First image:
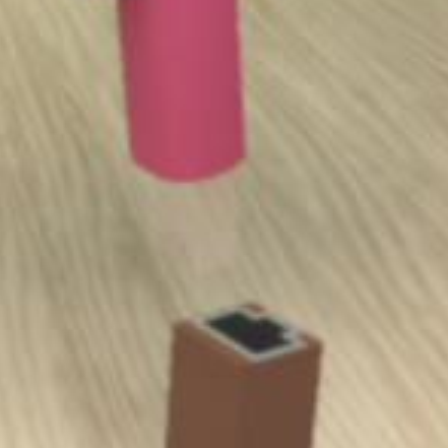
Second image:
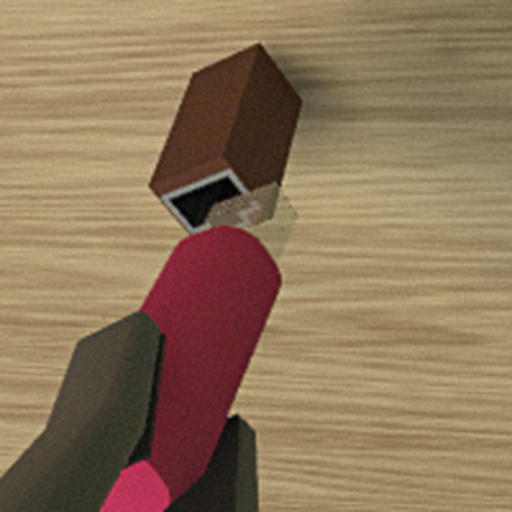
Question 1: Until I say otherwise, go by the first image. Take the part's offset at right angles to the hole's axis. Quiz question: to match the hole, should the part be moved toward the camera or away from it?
Toward it

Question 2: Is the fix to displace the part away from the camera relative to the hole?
No

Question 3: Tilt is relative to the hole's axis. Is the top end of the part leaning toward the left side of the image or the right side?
Left side

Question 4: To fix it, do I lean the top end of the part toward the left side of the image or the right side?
Right side

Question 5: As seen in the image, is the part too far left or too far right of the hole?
Too far left

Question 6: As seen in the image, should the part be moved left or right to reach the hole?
Right

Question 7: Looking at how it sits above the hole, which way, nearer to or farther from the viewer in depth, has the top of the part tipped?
Toward the viewer

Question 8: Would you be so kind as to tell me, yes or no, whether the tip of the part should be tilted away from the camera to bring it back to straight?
No
